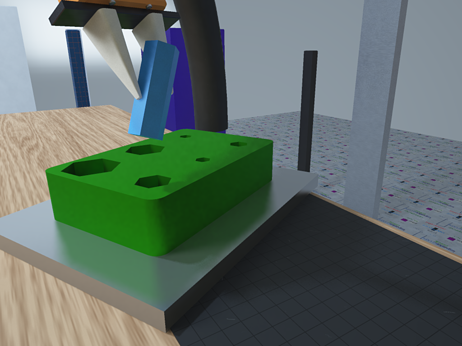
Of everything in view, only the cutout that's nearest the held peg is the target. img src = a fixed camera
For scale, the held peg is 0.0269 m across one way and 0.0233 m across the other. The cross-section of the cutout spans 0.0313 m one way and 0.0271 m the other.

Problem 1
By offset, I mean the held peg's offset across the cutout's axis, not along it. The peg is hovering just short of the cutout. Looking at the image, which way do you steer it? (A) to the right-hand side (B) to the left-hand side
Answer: A

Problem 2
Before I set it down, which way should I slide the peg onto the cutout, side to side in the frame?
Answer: Right

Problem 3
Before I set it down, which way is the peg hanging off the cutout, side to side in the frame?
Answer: Left

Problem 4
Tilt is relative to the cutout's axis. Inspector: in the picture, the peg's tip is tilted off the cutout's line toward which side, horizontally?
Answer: Left

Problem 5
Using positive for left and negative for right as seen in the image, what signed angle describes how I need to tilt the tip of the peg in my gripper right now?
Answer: -15°

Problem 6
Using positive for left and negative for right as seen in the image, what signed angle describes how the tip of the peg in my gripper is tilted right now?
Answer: 15°

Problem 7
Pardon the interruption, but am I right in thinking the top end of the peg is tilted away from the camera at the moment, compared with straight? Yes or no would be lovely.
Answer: Yes
